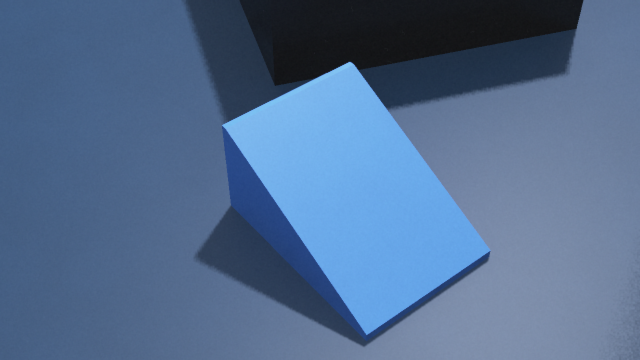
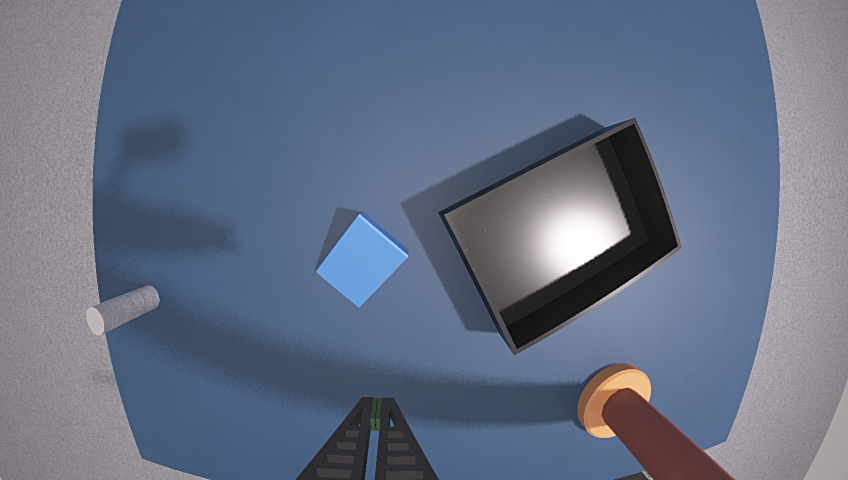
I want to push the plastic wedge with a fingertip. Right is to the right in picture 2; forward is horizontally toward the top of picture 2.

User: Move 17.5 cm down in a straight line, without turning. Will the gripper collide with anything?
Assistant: No.
